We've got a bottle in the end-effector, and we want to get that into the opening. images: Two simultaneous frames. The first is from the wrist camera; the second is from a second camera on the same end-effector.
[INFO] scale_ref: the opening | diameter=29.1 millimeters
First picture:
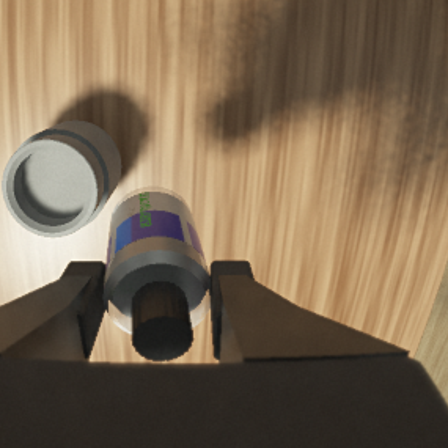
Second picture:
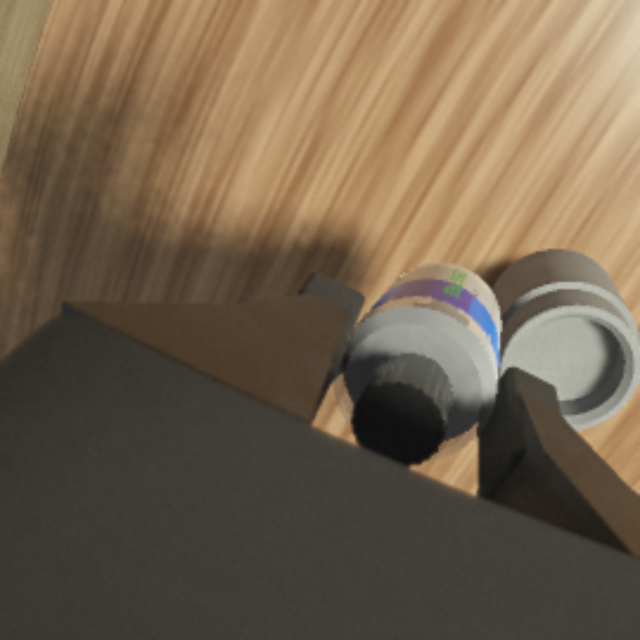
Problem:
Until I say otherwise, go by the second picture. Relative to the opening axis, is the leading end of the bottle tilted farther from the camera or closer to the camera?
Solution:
farther

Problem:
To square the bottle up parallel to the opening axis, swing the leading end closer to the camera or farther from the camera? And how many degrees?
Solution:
closer, 10 degrees

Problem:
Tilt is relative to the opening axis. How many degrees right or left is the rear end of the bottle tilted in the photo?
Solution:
2° left.

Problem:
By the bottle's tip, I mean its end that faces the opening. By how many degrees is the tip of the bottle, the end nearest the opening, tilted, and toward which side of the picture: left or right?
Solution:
2° to the right

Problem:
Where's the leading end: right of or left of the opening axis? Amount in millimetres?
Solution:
left, 28.2 mm

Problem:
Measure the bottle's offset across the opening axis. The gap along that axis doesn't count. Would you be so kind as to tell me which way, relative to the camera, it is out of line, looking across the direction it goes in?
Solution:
Toward the camera

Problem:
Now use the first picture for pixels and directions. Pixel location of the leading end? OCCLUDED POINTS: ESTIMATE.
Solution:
x=151, y=222

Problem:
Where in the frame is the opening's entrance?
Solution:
x=47, y=190

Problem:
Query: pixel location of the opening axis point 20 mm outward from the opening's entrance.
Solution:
x=27, y=208

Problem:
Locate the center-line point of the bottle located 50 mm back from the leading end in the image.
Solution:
x=161, y=331

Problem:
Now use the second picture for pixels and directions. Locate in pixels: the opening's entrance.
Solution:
x=571, y=372

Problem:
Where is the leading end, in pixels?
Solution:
x=441, y=319

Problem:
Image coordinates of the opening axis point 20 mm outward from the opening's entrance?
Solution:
x=583, y=415

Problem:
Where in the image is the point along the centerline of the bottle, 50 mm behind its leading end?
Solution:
x=400, y=418

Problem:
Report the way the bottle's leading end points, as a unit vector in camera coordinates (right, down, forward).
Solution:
[0.06, -0.32, 0.94]

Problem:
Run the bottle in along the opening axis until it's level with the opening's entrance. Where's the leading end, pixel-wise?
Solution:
x=444, y=285

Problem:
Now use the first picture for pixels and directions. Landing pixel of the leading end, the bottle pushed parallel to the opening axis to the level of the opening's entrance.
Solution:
x=157, y=202

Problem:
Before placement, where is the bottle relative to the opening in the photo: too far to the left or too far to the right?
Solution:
It's too far to the right.

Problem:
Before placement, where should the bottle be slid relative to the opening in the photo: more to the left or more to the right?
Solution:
It should be slid more to the left.

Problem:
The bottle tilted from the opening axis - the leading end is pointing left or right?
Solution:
left
